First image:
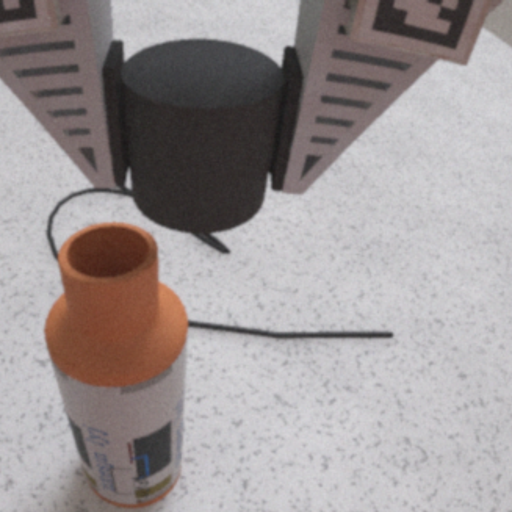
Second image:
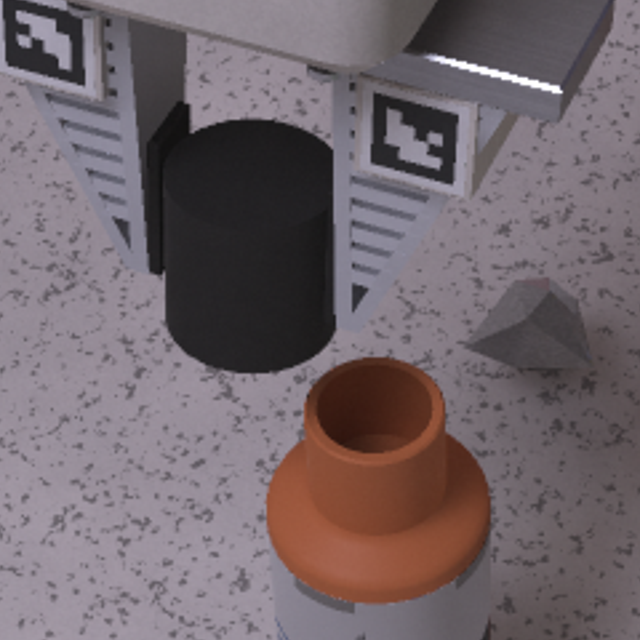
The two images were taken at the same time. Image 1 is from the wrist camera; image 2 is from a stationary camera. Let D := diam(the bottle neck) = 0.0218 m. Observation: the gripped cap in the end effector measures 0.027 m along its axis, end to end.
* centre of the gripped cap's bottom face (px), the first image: (198, 189)
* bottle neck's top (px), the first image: (107, 250)
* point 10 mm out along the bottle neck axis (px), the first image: (103, 213)
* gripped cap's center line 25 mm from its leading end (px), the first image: (202, 81)
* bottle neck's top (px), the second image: (374, 408)
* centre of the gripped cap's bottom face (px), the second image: (252, 317)
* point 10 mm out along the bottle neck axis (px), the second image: (372, 365)
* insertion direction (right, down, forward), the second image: [-0.02, 0.65, 0.76]
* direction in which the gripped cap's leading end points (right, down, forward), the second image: [-0.07, 0.73, 0.68]
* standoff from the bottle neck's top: 15 mm
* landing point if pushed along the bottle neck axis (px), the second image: (258, 383)
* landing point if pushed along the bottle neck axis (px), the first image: (195, 248)
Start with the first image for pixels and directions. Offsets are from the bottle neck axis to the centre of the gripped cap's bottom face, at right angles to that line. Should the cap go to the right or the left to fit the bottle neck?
It should go to the left.
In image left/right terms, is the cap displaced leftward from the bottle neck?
No
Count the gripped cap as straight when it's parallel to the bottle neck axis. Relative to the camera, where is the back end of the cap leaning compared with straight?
Toward the camera
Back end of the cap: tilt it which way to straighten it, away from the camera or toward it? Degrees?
Away from the camera, 7°
